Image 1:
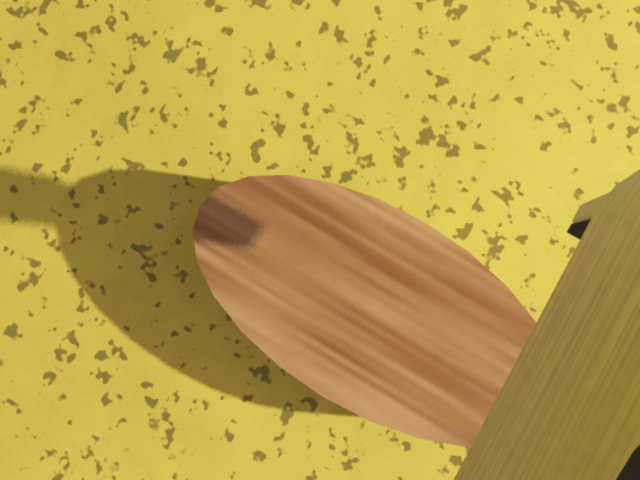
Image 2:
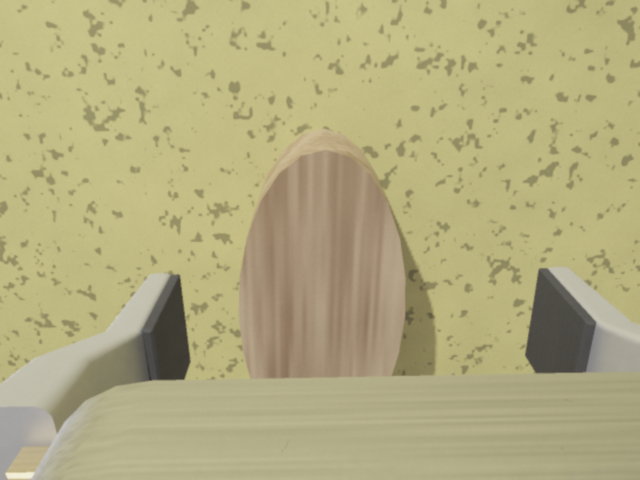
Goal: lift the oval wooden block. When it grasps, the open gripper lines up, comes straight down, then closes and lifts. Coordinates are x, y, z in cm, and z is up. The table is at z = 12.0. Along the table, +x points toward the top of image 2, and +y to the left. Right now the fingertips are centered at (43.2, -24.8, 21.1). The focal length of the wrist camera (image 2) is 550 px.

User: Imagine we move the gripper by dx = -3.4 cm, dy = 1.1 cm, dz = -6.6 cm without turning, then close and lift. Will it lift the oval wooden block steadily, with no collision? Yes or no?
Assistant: Yes
